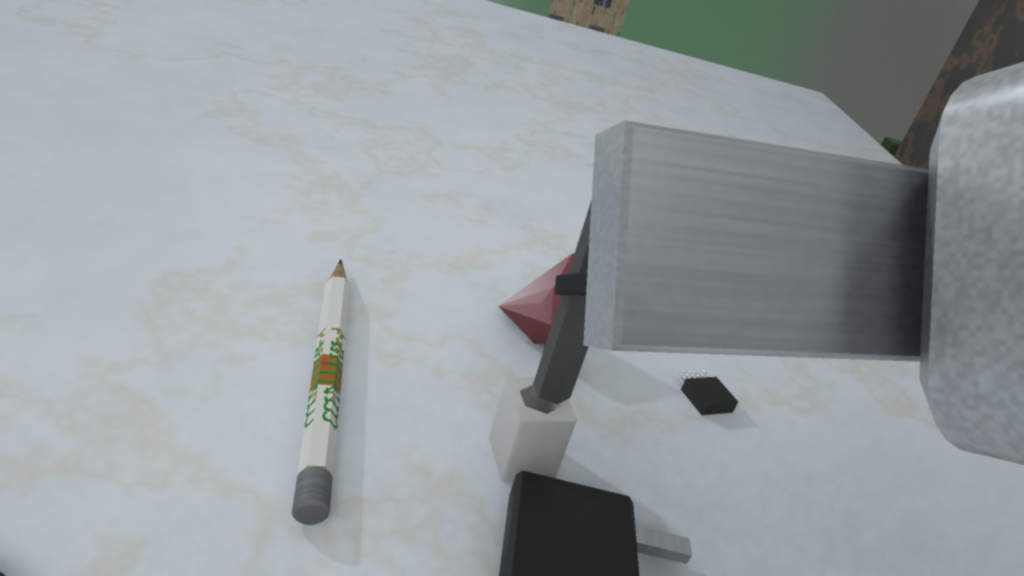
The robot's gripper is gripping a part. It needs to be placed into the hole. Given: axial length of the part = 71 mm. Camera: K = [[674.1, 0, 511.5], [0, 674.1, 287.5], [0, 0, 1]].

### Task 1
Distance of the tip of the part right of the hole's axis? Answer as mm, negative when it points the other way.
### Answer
2.5
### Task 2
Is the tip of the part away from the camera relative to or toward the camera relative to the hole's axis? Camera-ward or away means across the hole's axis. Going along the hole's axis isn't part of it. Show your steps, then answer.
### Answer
Leading end at x=551, y=391, hole at x=540, y=398
Gap along the axis ≈ 7.8 mm
Pushed straight in, it lands at x=545, y=410
Its miss has a component of 9.7 px toward the camera
Scale that way ≈ 2.0 px/mm
Offset = 9.7 / 2.0 = 4.8 mm
So: Toward
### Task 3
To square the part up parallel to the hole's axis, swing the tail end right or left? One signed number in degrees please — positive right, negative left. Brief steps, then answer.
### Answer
Leading end at x=551, y=391
30 mm back along its center line: x=578, y=310
If it were straight, that would be at x=578, y=310
The difference has a component of 0.0 px right
At about 3.54 px/mm, that's 0.0 / 3.54 = 0.0 mm
Its tail end leans asin(0.0 / 30) = 0° that way
So: 0
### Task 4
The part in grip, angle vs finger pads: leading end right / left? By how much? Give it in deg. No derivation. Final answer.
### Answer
0°
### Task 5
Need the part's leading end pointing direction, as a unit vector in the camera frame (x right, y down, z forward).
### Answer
[-0.23, 0.84, 0.50]
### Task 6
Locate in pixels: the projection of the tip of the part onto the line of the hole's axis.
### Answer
x=546, y=379
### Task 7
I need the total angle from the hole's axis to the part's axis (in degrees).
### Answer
0
